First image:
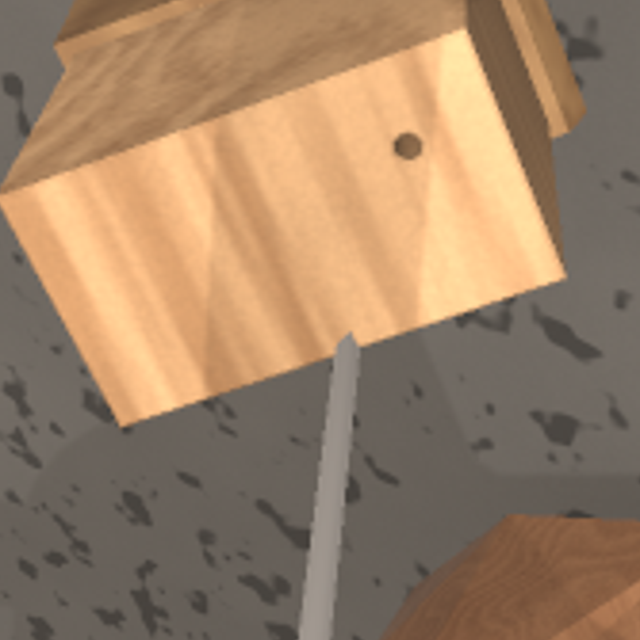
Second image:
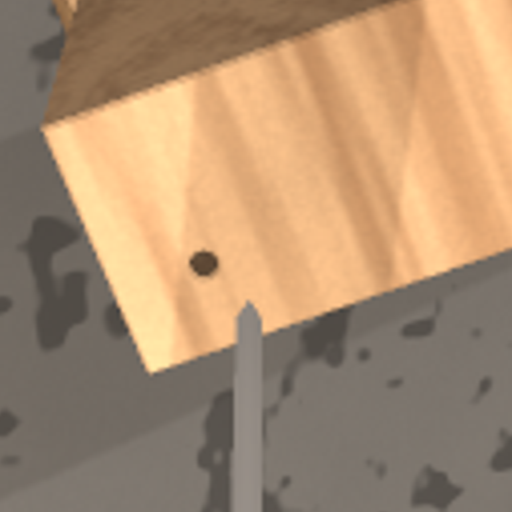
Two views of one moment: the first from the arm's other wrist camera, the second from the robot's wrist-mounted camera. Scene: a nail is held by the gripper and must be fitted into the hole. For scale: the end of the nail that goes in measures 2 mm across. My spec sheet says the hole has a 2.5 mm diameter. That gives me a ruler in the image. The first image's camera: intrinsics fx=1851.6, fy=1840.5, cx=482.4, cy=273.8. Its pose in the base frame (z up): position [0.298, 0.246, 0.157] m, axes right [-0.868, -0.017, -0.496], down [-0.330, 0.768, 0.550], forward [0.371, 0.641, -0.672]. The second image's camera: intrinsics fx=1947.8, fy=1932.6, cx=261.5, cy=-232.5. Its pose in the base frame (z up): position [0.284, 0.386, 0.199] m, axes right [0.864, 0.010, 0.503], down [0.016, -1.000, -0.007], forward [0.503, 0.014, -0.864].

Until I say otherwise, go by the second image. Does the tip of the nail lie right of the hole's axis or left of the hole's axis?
Right

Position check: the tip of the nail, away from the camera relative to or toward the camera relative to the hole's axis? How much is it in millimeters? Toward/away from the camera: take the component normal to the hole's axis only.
Toward, 8 mm
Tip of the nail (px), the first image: (349, 333)
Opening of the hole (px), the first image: (408, 148)
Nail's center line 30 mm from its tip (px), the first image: (324, 546)
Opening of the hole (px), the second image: (203, 265)
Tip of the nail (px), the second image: (249, 302)
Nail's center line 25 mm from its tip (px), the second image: (246, 481)
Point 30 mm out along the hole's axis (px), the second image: (192, 447)
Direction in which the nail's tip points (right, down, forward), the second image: [0.00, -0.21, 0.98]
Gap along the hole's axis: 21 mm
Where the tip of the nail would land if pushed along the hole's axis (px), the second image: (250, 190)
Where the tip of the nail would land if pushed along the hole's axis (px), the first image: (362, 223)

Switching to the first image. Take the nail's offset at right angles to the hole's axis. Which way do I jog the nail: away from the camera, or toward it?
toward

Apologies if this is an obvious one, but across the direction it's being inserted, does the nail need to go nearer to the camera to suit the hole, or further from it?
nearer
